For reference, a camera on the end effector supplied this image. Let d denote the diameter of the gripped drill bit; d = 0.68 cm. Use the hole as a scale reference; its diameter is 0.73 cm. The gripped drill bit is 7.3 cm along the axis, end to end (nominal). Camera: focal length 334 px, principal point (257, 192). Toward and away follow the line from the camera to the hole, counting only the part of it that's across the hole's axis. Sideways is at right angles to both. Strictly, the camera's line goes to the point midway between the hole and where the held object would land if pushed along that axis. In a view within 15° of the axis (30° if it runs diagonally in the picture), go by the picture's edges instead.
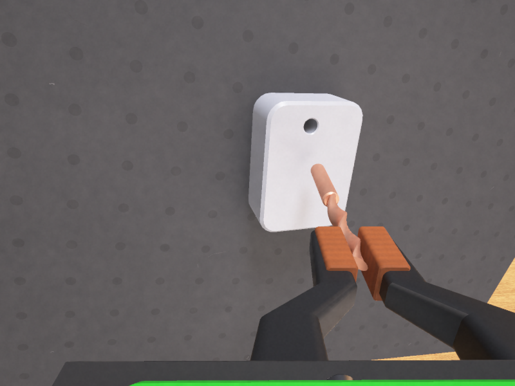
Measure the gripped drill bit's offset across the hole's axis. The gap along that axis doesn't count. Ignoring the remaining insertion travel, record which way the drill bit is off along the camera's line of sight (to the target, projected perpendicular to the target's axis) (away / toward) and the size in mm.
Away, 12.2 mm

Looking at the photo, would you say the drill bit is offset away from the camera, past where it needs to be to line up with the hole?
Yes

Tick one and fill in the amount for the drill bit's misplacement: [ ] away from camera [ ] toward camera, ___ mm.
Away from camera, 12.2 mm

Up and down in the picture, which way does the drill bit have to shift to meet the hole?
Up

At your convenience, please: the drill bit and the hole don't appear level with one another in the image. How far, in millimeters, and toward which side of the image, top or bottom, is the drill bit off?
Toward the bottom, 15.0 mm

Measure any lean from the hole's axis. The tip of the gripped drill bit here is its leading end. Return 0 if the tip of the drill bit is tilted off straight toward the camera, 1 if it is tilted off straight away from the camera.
1

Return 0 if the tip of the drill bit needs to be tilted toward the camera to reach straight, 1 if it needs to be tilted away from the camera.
0

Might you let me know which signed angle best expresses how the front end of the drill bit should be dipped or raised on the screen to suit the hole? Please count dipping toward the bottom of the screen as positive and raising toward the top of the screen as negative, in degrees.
+9°

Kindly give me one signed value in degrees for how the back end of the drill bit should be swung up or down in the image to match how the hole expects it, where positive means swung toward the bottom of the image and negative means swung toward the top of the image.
-9°

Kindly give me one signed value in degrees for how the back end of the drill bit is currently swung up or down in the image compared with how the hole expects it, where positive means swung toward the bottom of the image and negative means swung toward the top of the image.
+9°
